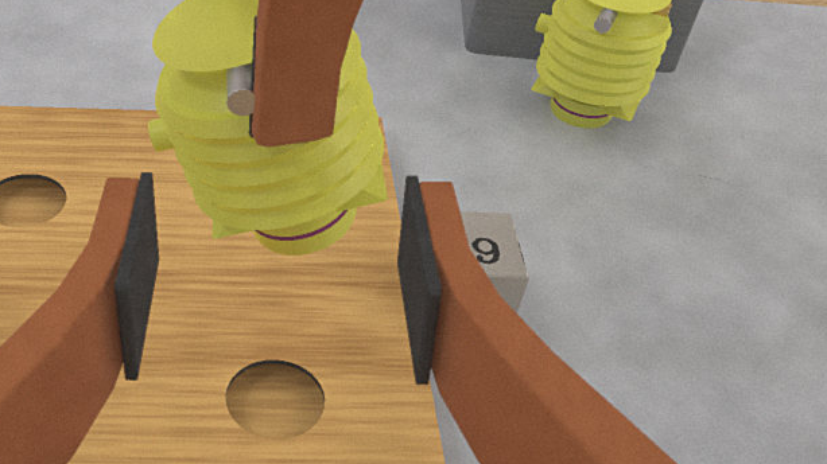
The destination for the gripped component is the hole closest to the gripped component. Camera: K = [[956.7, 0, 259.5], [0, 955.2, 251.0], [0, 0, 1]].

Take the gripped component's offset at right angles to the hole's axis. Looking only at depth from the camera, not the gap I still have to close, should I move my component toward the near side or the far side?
Toward the near side.

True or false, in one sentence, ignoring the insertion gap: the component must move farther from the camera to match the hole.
False, it must not move farther from the camera.

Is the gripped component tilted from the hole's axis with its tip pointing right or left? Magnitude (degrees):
18.6 deg right

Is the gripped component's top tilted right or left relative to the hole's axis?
left

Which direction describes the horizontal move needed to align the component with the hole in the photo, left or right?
Left

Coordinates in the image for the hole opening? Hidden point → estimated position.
[275, 398]

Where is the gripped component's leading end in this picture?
[305, 219]

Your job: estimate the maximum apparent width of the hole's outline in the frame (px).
99

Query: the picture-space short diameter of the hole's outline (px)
79

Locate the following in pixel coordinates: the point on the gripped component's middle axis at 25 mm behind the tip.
[280, 145]

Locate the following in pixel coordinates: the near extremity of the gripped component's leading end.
[302, 254]

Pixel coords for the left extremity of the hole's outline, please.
[226, 392]

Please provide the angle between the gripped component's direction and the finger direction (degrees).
18.6

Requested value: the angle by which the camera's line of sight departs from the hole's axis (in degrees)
37.9

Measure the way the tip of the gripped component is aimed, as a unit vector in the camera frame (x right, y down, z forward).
[0.27, 0.70, 0.65]

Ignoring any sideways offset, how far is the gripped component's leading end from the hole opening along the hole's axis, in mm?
69 mm

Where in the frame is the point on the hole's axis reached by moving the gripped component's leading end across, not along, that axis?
[290, 232]

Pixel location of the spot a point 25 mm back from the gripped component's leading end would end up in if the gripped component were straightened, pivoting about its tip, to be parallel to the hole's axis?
[313, 143]

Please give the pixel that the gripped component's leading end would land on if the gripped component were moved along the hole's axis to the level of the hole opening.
[287, 385]

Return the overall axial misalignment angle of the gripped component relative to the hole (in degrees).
18.6
